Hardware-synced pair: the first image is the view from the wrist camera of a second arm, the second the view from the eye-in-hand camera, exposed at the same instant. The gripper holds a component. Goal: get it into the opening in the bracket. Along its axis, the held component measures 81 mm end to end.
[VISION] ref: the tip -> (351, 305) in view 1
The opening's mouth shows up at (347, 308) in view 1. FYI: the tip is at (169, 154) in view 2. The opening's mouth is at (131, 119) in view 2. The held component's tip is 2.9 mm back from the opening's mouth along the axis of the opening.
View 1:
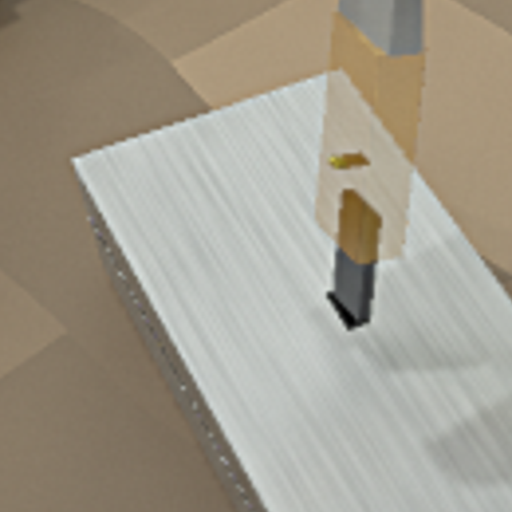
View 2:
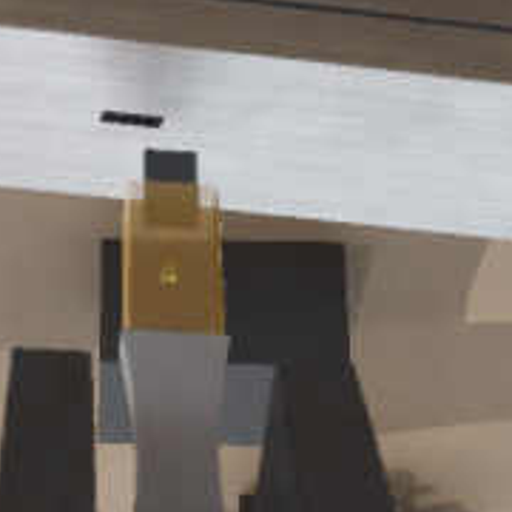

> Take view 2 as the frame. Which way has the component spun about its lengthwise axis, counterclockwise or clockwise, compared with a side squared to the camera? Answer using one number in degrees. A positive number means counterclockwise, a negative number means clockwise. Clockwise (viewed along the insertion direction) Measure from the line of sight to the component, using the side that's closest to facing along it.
-7

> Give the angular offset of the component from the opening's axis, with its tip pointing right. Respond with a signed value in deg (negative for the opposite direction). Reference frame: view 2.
0

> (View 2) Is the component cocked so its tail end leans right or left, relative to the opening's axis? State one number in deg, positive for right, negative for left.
0

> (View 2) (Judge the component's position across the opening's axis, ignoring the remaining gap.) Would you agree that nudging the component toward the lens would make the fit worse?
No

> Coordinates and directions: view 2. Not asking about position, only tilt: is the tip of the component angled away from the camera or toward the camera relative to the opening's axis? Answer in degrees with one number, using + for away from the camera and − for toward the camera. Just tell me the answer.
17

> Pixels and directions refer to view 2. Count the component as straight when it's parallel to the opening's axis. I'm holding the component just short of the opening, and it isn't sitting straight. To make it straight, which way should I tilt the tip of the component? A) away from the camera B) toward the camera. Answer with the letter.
B
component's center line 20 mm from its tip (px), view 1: (375, 75)
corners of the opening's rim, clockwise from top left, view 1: (325, 294), (345, 286), (369, 322), (348, 330)
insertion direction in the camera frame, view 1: [0.04, 0.79, 0.61]
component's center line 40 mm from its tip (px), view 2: (177, 500)
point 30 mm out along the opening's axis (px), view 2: (129, 426)
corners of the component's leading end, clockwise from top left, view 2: (143, 147), (197, 151), (195, 160), (142, 157)
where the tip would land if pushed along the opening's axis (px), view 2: (169, 126)
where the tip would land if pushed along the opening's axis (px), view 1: (357, 334)

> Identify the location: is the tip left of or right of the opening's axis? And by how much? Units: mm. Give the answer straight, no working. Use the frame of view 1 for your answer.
0 mm
